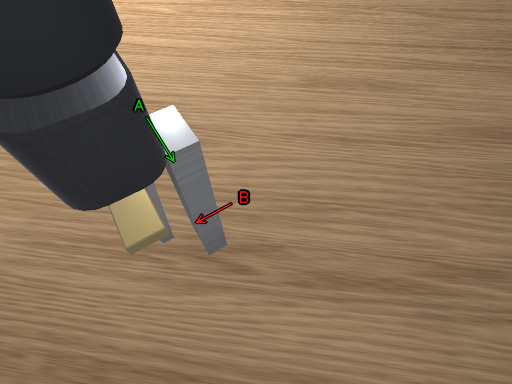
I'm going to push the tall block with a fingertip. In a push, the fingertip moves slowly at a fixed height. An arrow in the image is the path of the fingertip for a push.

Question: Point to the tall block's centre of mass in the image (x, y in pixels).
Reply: (195, 196)

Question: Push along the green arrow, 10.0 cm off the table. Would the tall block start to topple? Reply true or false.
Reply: true
